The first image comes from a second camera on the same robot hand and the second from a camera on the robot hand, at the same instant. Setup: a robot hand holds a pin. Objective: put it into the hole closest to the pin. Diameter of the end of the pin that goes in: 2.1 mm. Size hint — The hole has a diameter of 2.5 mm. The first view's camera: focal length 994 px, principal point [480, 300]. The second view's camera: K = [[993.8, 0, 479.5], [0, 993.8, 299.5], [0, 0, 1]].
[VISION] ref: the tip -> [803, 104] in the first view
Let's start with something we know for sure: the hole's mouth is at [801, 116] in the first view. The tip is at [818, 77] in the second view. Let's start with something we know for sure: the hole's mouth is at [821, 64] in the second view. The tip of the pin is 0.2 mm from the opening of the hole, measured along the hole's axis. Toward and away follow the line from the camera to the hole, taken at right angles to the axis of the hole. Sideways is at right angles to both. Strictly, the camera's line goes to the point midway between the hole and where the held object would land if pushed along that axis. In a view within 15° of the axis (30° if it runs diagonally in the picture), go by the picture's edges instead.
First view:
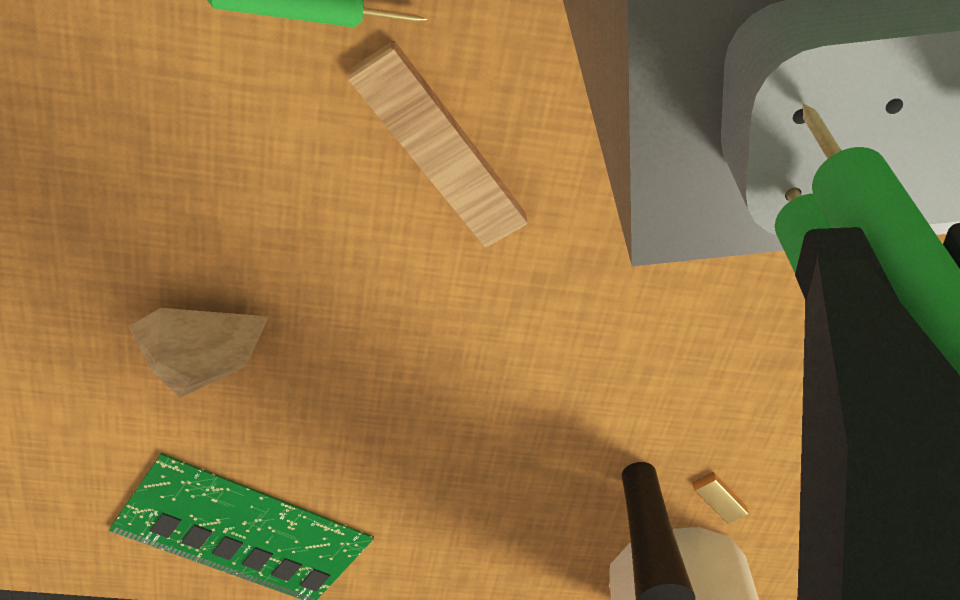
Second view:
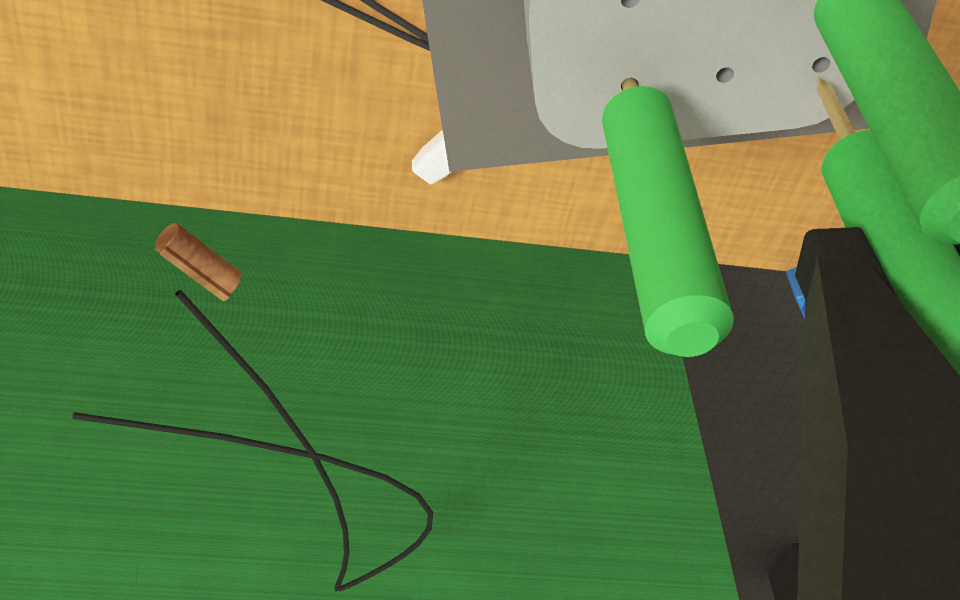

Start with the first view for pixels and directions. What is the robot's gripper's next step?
Shift the pin 1.1 mm to the left and 1.6 mm away from the viewer. Then push it straight in.
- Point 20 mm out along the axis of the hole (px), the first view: [845, 188]
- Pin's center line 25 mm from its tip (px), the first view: [863, 201]
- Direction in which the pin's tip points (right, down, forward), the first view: [-0.05, -0.64, 0.77]
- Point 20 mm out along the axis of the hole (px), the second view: [864, 152]
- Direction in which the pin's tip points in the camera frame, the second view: [-0.02, -0.70, 0.72]
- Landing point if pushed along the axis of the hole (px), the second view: [818, 77]
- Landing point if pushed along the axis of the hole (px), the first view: [803, 104]
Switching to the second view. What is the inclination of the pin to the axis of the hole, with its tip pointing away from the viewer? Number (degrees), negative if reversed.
1.9
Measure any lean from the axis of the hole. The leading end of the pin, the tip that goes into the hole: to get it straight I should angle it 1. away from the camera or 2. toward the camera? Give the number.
2
